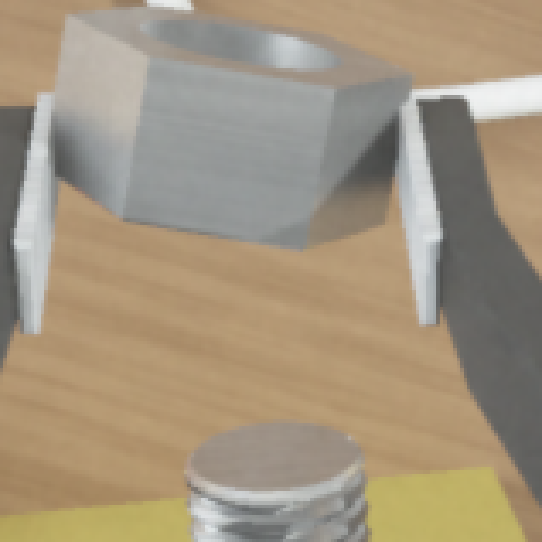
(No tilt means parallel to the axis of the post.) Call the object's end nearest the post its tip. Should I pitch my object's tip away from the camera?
Yes.

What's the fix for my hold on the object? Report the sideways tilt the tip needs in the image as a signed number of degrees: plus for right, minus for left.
14°

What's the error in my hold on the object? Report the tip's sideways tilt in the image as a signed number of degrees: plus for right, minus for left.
-14°

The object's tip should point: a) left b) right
b

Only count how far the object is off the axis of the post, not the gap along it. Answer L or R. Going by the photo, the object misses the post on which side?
L

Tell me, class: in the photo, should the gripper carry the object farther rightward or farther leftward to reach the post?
It should carry it farther rightward.

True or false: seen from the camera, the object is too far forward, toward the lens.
False
